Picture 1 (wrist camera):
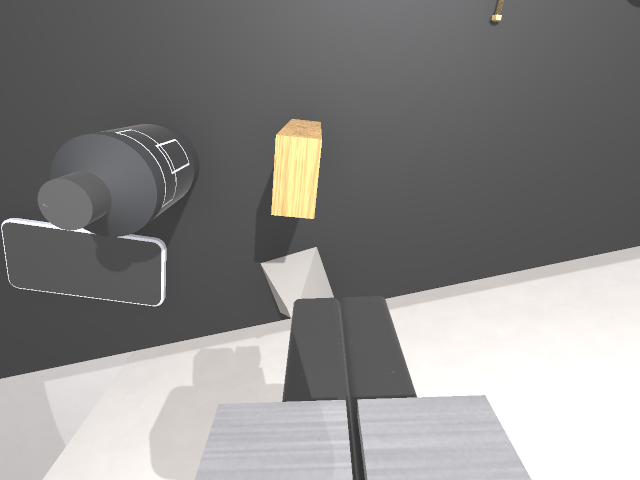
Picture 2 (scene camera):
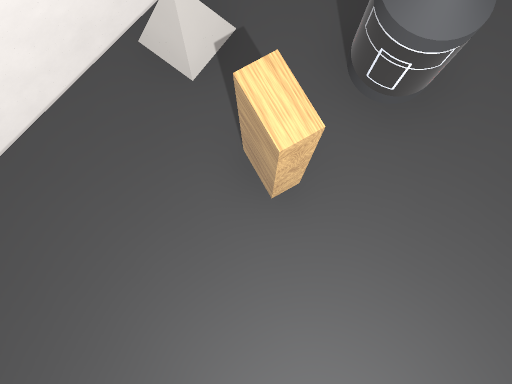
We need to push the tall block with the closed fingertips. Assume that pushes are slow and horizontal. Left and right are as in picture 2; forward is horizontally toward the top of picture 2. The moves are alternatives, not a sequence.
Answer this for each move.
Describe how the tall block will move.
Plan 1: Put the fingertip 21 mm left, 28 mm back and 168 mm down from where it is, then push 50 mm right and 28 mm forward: It starts to tip over.
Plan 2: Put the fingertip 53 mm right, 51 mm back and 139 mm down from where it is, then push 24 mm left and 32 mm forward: It starts to tip over.
